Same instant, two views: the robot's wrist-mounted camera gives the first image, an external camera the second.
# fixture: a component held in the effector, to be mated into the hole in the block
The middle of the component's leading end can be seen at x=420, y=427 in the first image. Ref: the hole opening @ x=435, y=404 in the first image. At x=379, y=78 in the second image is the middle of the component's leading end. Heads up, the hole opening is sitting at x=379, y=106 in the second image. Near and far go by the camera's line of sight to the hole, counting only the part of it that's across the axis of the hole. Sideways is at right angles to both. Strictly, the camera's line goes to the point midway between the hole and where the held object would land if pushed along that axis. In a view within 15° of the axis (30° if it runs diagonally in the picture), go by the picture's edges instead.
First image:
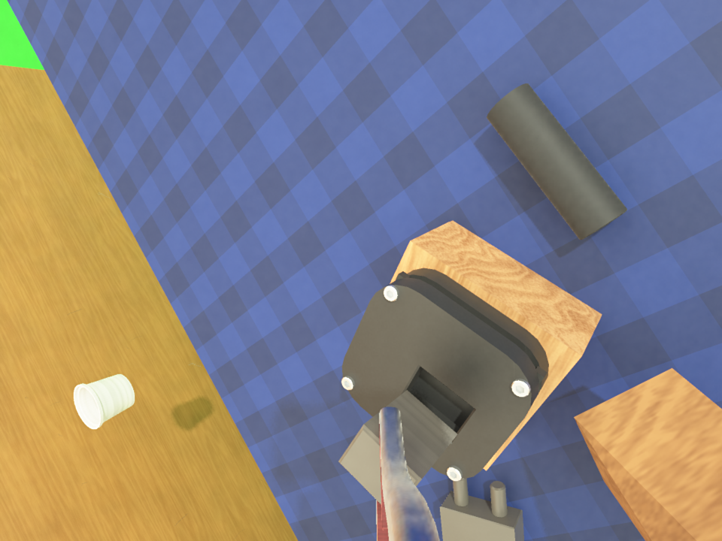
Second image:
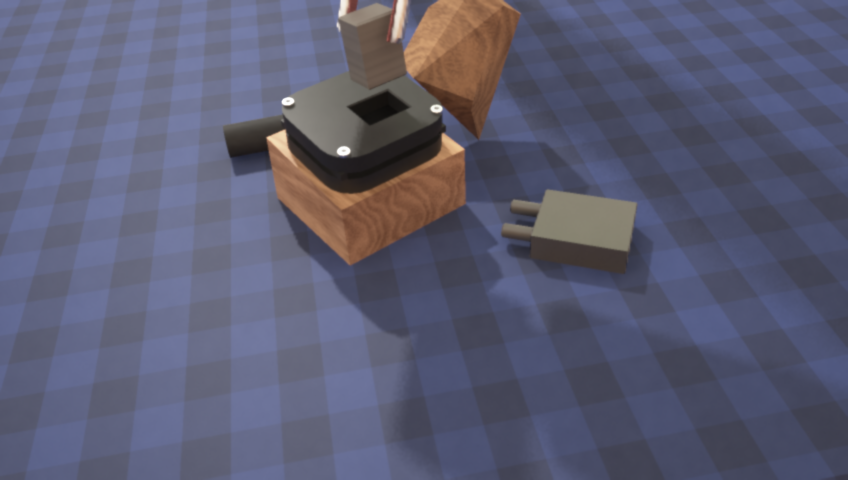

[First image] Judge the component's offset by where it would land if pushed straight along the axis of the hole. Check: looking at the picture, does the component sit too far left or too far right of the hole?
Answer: Too far right

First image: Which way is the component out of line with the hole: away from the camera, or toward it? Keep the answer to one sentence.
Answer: It is out of line toward the camera.

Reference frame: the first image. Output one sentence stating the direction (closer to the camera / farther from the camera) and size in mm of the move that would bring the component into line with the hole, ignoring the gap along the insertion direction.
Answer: Move it 1 mm farther from the camera.
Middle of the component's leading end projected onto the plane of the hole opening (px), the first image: x=439, y=405
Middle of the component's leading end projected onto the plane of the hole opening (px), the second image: x=380, y=104
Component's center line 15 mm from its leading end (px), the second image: x=372, y=42

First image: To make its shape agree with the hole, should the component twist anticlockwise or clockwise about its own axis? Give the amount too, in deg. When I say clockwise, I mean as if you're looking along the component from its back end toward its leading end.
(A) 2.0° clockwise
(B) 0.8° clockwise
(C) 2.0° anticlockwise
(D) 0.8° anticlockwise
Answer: C
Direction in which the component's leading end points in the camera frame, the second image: [0.14, 0.80, 0.58]
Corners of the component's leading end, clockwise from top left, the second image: x=353, y=81, x=388, y=67, x=404, y=75, x=369, y=89
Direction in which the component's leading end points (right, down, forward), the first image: [0.50, -0.12, 0.86]
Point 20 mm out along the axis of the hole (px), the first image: x=402, y=440
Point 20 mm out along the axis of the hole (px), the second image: x=376, y=63

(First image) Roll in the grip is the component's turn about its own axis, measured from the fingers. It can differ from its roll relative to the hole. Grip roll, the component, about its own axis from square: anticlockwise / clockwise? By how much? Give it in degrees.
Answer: 26.9° clockwise
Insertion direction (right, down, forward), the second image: [0.00, 0.71, 0.70]
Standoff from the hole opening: 12 mm
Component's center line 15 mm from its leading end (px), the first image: x=397, y=450

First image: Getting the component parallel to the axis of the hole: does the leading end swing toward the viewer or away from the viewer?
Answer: Toward

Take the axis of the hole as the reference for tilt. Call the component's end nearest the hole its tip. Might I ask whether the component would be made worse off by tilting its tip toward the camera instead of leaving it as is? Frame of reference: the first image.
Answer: No
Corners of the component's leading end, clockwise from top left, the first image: x=408, y=392, x=454, y=433, x=431, y=461, x=388, y=421

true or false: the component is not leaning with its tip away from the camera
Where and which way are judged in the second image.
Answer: true
